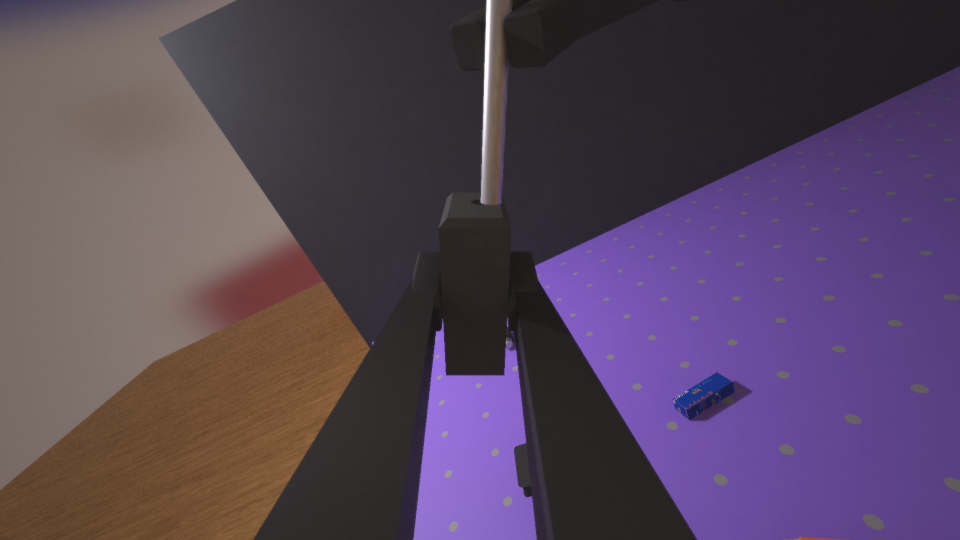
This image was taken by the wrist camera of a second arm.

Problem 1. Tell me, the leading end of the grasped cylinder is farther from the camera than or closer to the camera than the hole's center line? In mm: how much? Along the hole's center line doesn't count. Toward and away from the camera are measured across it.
Closer, 15.9 mm

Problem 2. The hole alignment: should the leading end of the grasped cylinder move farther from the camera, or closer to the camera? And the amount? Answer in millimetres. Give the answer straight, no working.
Farther, 15.9 mm

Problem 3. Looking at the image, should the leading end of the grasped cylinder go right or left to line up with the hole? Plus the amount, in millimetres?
Left, 3.0 mm

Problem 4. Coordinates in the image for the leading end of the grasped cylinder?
[490, 202]

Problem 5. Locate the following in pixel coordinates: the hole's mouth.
[481, 202]

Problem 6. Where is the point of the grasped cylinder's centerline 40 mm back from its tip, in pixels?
[497, 43]

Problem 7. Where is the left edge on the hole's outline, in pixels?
[471, 201]

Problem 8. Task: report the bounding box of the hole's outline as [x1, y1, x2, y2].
[471, 199, 492, 204]

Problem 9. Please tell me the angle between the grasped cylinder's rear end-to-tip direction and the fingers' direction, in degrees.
65°

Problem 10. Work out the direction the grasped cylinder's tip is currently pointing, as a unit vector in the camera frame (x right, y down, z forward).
[-0.02, 0.90, 0.43]

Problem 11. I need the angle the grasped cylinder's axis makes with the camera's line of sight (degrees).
76°

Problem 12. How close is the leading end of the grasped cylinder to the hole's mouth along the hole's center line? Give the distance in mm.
4.2 mm

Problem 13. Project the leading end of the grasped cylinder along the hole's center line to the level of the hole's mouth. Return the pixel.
[490, 215]

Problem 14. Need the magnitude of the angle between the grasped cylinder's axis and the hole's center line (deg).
2°
